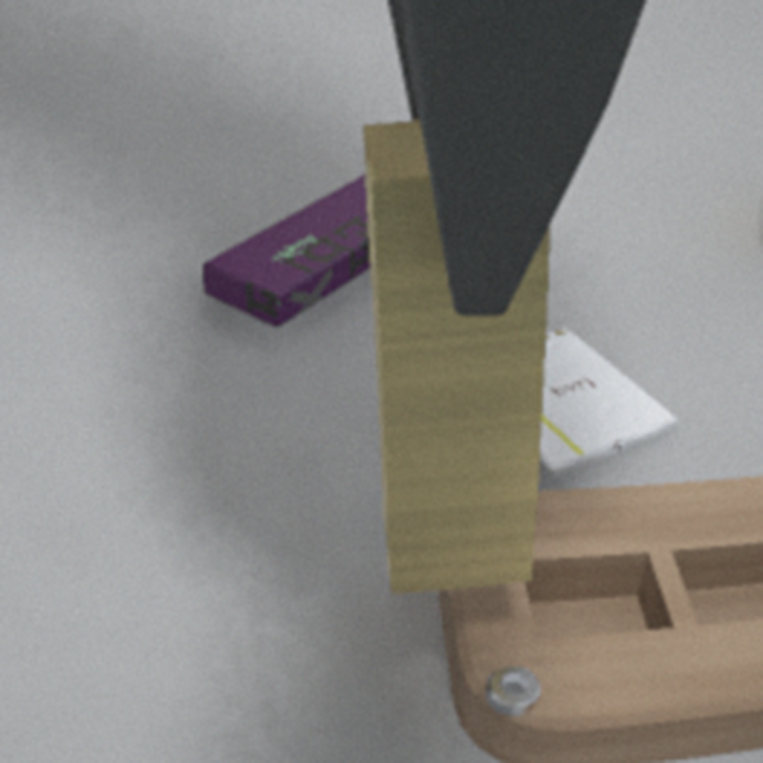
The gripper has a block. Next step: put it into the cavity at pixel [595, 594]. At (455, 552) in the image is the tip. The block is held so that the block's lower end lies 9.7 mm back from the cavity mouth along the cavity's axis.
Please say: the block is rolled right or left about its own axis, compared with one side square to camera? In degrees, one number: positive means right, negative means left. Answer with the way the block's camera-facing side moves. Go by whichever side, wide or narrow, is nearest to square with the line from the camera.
7
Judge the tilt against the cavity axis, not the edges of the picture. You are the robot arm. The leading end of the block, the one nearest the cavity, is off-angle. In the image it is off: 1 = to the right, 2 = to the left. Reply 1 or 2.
1
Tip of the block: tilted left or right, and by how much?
Right by 4°
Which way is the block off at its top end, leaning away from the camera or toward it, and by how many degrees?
Toward the camera, 2°
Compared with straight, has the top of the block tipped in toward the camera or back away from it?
It has tipped 2 degrees in toward the camera.
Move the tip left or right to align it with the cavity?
right
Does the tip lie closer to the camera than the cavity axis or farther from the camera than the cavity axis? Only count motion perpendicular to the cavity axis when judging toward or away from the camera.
closer
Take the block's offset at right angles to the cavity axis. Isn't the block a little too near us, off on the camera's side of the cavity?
Yes
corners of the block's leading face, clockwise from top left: (383, 522), (514, 510), (530, 582), (391, 595)
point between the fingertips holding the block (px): (461, 251)
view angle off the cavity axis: 44°
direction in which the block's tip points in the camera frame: [0.09, 0.89, 0.45]
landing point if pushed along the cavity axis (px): (448, 604)
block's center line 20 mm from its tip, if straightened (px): (469, 426)
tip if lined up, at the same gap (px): (608, 541)
